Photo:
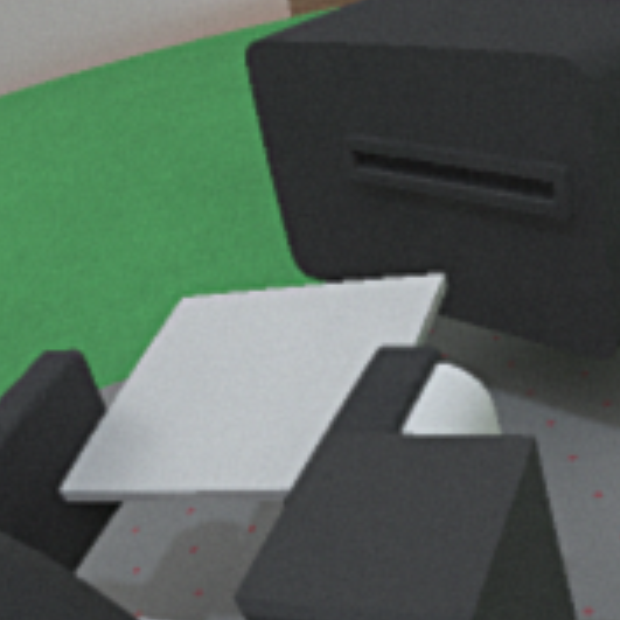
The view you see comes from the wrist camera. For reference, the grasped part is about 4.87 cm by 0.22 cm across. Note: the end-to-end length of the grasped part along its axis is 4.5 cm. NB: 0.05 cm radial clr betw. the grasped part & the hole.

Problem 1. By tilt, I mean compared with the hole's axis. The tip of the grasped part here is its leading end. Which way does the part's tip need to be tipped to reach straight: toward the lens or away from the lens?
Toward the lens, by 23°.

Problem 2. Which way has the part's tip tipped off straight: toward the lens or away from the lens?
Away from the lens, by 23°.

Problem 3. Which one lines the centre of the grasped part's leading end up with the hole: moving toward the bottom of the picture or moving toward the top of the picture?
Up

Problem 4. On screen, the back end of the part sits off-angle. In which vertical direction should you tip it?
Up

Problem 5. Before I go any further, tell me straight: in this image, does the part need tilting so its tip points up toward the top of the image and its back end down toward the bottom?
No

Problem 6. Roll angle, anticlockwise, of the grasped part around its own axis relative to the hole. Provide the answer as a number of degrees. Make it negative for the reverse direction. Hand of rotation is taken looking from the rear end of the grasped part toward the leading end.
0

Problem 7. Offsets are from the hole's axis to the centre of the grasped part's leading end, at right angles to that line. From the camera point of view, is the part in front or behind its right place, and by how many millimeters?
Behind, 6 mm
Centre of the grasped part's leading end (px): [306, 291]
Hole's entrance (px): [443, 174]
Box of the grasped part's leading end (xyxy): [183, 273, 447, 308]
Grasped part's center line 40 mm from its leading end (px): [211, 468]
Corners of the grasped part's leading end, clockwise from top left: [183, 297], [443, 273], [447, 285], [188, 308]
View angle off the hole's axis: 51 degrees
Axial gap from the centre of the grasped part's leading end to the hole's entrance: 32 mm
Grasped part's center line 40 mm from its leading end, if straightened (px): [110, 427]
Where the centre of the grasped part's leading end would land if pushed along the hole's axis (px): [438, 208]
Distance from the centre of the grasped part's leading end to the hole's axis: 8 mm
